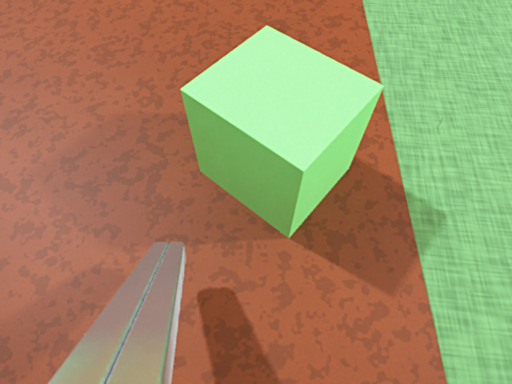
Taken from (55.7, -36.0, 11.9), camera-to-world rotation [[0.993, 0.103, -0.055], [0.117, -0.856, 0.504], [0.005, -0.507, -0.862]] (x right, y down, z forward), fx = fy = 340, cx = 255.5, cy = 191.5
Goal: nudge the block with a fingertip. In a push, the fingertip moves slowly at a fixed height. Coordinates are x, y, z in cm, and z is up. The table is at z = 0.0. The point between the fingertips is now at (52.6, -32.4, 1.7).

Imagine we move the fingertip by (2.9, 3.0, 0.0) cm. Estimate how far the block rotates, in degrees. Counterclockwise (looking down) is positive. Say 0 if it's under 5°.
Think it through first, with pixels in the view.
The push goes from (170, 248) to (271, 178).
In the view, it goes mostly right.
The center of mass is at (278, 135). Projected to the push's height, it's at (277, 144).
The push's line passes below the center of mass.
Pushing right, below the center of mass, turns it counterclockwise.
Answer: 13
